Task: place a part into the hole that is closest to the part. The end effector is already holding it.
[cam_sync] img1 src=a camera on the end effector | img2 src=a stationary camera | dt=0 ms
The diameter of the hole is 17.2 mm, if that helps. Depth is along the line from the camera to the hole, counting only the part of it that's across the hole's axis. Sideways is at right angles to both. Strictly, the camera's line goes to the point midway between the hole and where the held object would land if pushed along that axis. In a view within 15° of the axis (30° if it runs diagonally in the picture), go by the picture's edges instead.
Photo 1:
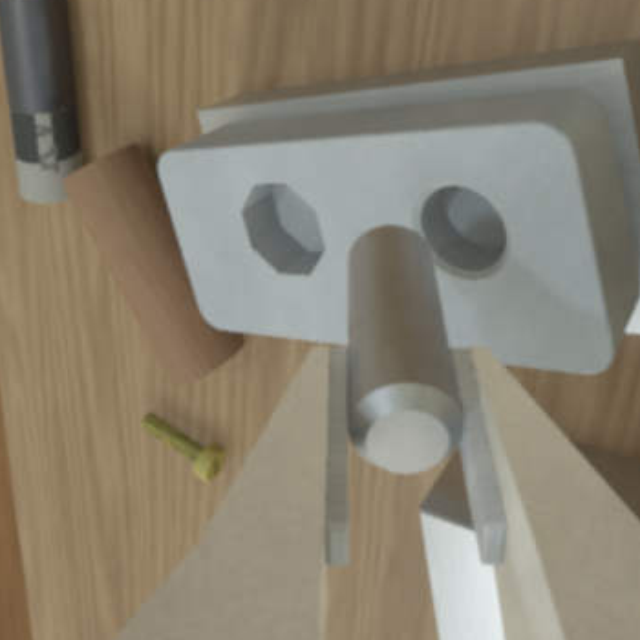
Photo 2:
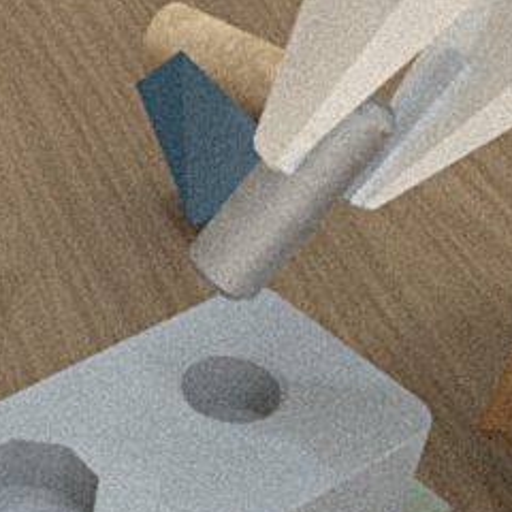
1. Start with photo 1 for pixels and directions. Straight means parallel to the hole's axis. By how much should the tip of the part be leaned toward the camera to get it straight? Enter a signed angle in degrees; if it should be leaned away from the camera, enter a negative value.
19°
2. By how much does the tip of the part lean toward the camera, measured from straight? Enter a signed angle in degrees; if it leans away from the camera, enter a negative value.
-19°
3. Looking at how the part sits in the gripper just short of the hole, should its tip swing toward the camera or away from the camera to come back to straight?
Its tip should swing 19° toward the camera.
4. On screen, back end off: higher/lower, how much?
Lower, 27°
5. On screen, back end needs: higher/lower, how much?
Higher, 27°
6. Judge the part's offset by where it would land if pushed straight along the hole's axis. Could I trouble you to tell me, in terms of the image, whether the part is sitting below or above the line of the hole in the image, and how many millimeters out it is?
Above, 5.5 mm
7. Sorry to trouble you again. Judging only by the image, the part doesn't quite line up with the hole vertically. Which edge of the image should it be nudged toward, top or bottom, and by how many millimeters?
Bottom, 5.5 mm
